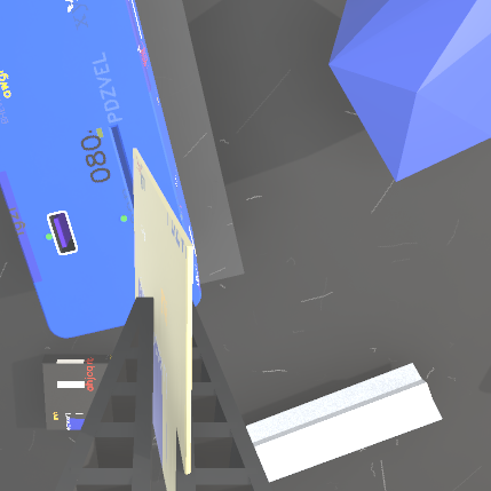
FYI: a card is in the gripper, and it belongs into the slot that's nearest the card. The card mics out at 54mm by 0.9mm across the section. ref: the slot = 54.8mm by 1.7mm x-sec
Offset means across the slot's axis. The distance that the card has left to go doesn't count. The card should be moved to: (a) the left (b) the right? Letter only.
a
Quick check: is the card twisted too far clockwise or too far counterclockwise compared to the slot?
clockwise
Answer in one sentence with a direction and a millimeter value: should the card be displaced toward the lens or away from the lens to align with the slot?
It should be displaced 2 mm toward the lens.
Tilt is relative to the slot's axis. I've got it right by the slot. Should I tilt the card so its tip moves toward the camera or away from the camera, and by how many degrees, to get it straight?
Tip toward the camera, 3°
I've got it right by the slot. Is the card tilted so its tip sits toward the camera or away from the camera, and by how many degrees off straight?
Tip away from the camera, 3°
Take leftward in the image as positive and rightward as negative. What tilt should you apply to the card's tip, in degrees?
-7°
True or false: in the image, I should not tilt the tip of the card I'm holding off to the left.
True
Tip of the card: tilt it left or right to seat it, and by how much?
Right by 7°
